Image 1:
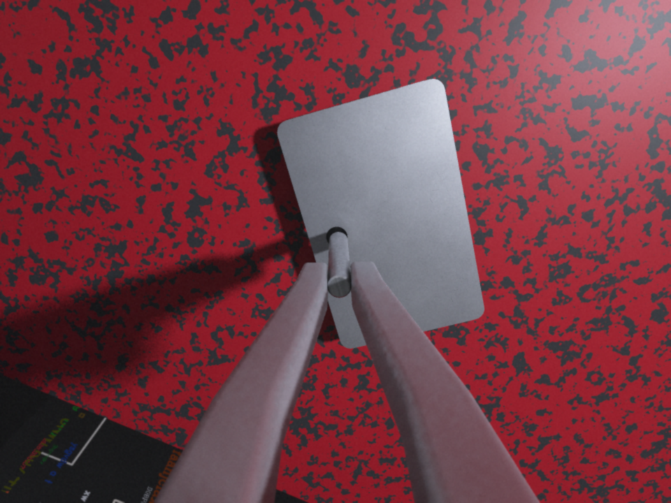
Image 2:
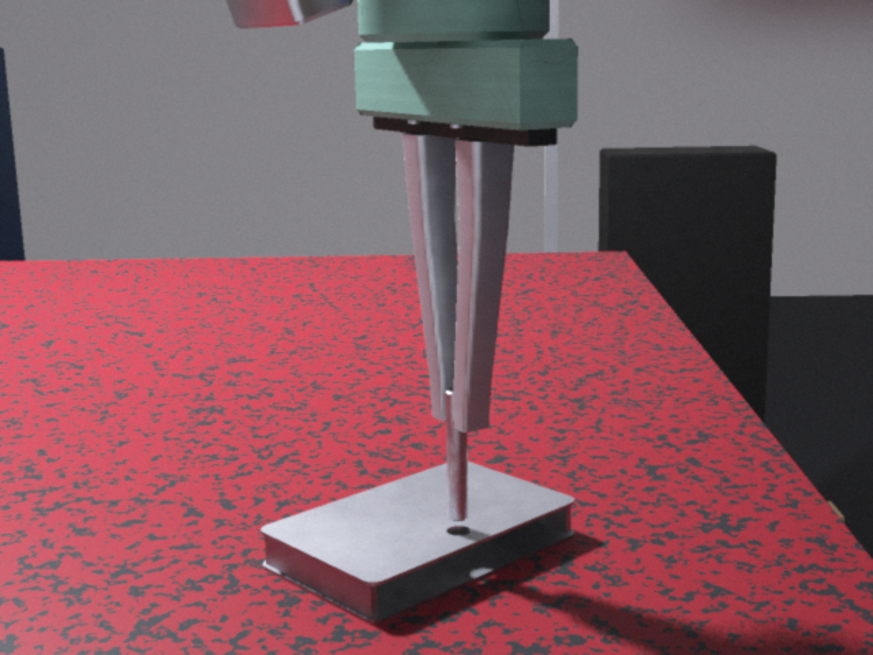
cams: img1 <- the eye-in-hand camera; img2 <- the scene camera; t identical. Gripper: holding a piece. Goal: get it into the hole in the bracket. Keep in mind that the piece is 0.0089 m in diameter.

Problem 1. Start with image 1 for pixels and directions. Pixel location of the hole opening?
[336, 237]

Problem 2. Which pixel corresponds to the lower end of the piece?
[338, 240]

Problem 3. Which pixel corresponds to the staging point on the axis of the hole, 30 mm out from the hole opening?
[336, 257]

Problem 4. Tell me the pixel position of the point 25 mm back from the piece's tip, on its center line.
[338, 258]

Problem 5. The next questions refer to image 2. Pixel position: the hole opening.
[458, 530]

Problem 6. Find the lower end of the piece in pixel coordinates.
[458, 518]

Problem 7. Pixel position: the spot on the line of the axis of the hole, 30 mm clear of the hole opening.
[457, 463]

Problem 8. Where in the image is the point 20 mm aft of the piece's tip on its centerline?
[457, 473]

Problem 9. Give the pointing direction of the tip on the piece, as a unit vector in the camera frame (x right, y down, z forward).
[0.02, 0.97, 0.23]

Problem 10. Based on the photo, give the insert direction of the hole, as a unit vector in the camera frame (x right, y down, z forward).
[0.02, 0.97, 0.23]

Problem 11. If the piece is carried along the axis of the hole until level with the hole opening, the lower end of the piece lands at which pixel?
[458, 530]

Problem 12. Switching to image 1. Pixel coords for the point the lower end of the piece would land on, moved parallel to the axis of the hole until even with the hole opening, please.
[338, 237]

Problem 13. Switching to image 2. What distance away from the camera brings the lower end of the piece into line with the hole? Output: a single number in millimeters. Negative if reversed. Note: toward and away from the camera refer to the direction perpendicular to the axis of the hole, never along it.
-1

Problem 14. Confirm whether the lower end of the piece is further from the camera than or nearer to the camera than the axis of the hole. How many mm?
1 mm further
